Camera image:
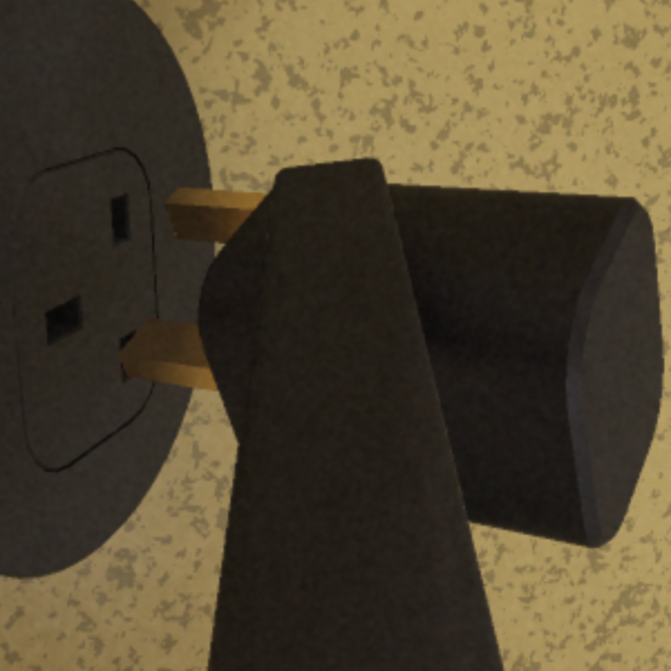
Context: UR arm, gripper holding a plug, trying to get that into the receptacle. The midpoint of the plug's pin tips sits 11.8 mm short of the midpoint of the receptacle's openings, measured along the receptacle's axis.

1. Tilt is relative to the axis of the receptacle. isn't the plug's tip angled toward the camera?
no

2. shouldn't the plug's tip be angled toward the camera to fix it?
yes

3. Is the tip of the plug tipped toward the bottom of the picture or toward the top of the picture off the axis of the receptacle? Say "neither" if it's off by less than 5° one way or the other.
neither

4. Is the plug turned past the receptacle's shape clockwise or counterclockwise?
counterclockwise

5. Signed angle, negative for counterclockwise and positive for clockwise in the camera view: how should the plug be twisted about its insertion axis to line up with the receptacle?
23°
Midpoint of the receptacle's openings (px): (92, 305)
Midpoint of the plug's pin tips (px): (163, 313)
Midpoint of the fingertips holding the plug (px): (349, 323)
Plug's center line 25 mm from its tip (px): (314, 333)
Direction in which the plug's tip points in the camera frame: [-0.86, -0.10, 0.51]
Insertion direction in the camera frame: [-0.92, -0.09, 0.37]
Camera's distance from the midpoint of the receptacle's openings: 17.5 cm
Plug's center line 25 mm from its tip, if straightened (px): (325, 330)
